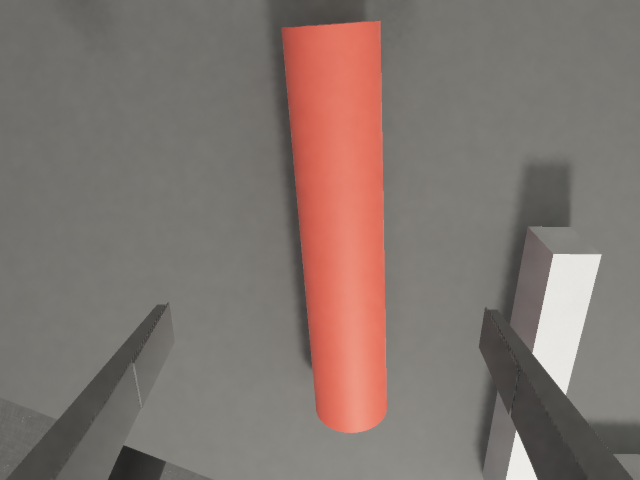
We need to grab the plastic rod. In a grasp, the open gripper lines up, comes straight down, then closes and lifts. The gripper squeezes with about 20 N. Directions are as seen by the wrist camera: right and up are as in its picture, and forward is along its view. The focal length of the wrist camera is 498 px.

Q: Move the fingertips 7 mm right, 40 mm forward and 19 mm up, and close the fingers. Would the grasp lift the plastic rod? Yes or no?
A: No

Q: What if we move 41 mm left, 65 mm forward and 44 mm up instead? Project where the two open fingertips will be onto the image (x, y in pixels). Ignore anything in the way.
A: (126, 205) and (349, 208)

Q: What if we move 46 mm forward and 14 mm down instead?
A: (203, 337) and (447, 341)

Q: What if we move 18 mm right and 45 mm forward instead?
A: (245, 305) and (490, 308)

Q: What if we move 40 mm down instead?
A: (172, 440) and (481, 447)

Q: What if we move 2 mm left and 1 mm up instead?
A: (166, 320) and (475, 325)

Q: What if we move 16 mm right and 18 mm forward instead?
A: (228, 314) and (508, 318)

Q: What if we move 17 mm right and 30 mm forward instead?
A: (236, 310) and (500, 314)
